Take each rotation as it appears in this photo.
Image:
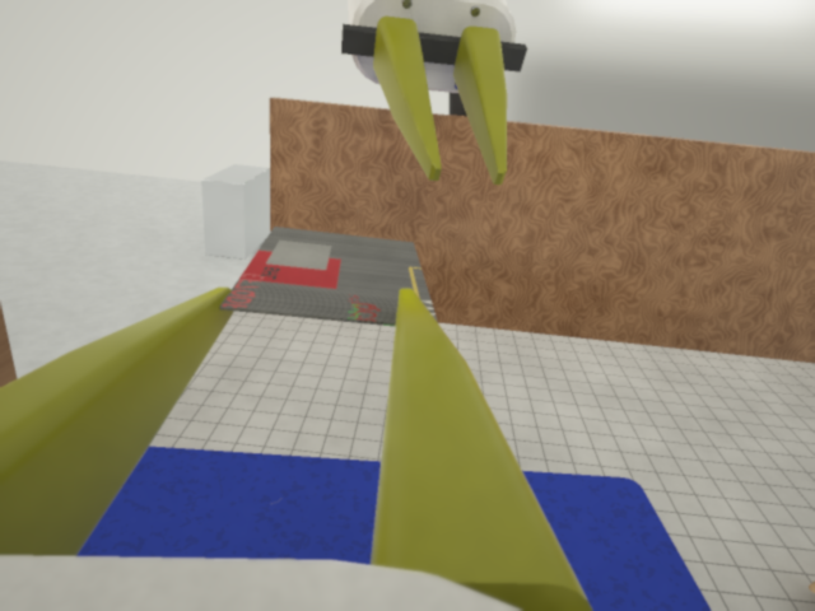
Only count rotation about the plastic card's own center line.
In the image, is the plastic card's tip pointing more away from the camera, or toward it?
Away
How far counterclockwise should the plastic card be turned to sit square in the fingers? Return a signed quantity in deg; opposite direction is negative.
7
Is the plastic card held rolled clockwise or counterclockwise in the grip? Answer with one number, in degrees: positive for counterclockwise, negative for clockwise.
-7
